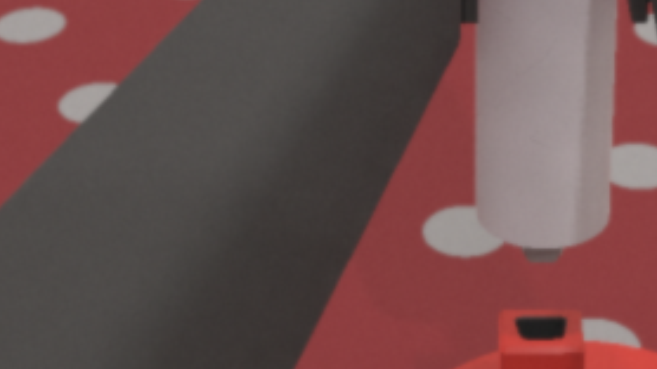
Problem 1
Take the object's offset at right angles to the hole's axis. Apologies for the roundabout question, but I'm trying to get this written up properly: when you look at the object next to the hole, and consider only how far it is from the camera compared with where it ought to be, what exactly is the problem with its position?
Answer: It's too far from the camera
